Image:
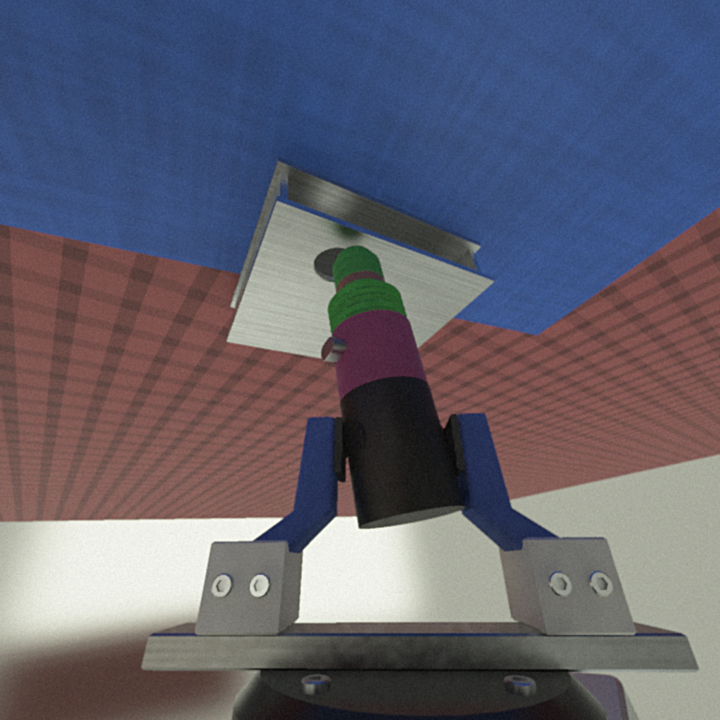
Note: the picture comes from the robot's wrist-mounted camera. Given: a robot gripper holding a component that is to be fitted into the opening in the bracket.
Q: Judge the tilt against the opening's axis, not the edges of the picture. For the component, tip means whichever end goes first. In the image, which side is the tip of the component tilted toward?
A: Left
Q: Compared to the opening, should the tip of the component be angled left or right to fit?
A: Right.
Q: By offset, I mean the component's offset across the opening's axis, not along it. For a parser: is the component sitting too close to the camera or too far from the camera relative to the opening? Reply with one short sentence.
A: It is too close to the camera.
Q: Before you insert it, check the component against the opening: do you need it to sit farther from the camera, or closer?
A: Farther
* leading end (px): (354, 259)
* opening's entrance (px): (336, 265)
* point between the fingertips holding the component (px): (394, 424)
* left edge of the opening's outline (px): (314, 268)
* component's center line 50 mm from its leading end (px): (379, 371)
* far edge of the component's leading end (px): (355, 271)
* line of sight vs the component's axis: 44°
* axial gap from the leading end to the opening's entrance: 8.2 mm
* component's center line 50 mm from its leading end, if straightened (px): (369, 372)
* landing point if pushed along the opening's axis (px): (352, 244)
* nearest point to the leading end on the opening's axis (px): (337, 280)
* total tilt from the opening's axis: 4°
